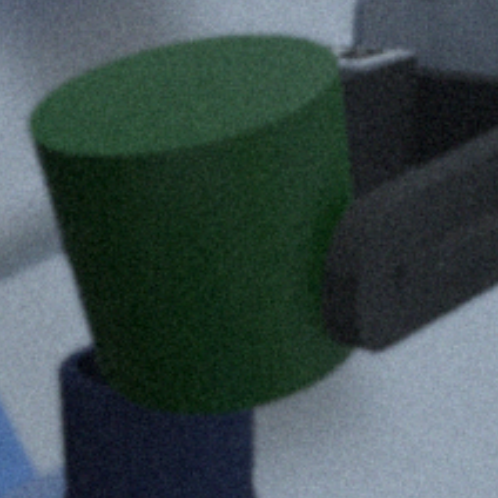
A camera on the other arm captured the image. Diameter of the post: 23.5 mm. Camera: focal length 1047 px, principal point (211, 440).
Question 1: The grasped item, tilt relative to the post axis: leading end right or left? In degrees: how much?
Right, 11°
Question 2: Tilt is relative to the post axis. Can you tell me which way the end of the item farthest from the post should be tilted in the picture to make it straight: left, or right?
Right
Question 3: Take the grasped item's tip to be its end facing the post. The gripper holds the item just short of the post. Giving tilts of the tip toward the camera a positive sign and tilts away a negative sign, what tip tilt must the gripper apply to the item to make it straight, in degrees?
+15°
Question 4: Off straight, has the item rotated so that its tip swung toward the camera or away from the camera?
Away from the camera
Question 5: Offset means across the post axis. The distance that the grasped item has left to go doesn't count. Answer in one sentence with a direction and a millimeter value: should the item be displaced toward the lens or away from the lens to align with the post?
It should be displaced 7.6 mm away from the lens.
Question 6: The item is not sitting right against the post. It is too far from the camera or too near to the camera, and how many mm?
Too near to the camera, by 7.6 mm.
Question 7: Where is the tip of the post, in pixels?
(157, 362)
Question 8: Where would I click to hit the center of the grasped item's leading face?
(230, 335)
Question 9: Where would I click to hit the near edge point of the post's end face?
(154, 395)
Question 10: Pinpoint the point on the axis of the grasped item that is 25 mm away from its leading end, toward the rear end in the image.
(186, 115)
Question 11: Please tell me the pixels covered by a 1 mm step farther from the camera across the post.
2.7
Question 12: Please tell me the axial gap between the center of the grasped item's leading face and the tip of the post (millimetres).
5.6 mm
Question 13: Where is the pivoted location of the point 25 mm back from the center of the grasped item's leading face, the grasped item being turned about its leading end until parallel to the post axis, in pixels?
(232, 97)
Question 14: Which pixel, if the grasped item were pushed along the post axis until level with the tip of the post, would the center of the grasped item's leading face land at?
(230, 383)
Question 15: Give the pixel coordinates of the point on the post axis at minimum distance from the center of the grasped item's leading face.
(156, 316)
